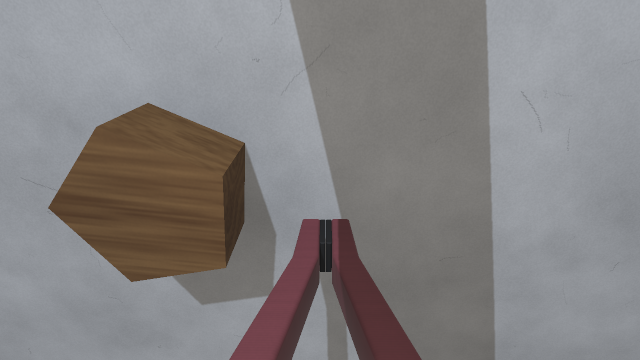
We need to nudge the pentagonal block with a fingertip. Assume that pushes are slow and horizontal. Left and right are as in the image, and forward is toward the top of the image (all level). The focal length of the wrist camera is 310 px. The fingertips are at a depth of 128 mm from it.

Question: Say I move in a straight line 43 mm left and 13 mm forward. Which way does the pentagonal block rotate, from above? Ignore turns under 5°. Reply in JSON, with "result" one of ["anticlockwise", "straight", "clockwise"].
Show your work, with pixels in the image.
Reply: The push goes from [325, 233] to [216, 205].
In the image, it goes mostly left.
The center of mass is at [166, 195].
The push's line passes through the center of mass.
Pushing left, through the center of mass, slides it with almost no turn.
Answer: {"result": "straight"}

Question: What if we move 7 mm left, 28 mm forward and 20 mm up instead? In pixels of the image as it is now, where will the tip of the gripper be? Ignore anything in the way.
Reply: [304, 199]

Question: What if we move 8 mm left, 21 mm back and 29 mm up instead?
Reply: [302, 331]

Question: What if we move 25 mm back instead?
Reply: [325, 278]
